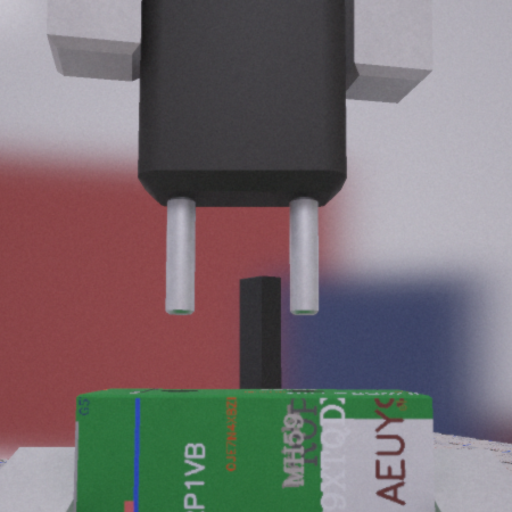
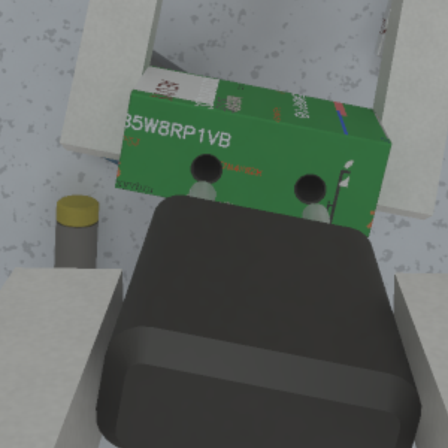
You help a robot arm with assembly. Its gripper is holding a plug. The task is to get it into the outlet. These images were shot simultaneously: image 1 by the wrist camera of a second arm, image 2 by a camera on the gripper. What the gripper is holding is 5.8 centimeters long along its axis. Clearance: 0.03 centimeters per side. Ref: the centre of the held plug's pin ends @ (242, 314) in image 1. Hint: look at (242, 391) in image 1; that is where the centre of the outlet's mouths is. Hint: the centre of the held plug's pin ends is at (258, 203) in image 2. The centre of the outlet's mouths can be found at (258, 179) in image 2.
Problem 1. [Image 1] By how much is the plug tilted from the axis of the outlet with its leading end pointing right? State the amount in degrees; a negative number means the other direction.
0

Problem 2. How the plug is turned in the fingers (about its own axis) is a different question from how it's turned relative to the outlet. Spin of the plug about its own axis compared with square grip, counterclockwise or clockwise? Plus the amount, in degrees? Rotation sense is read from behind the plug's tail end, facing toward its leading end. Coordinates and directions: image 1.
11 deg clockwise
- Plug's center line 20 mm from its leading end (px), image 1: (242, 186)
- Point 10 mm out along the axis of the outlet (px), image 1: (242, 324)
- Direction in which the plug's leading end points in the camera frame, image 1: [0.00, 1.00, -0.09]
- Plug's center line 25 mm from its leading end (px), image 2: (258, 272)
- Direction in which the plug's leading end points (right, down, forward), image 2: [0.05, -0.22, 0.97]
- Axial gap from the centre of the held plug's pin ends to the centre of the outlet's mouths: 11.6 mm
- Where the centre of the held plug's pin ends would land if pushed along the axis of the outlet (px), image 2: (259, 179)
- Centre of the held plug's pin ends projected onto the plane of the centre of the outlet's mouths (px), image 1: (241, 391)
